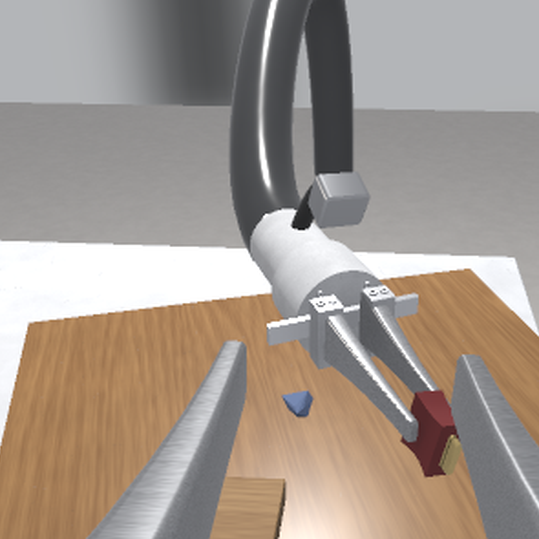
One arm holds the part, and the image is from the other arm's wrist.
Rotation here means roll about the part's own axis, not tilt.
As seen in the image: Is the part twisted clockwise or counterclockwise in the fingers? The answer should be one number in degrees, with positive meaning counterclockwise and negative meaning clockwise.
-11
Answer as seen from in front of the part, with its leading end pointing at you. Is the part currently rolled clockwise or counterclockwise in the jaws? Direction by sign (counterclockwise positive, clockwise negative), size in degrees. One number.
-11
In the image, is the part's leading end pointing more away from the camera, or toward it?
Toward
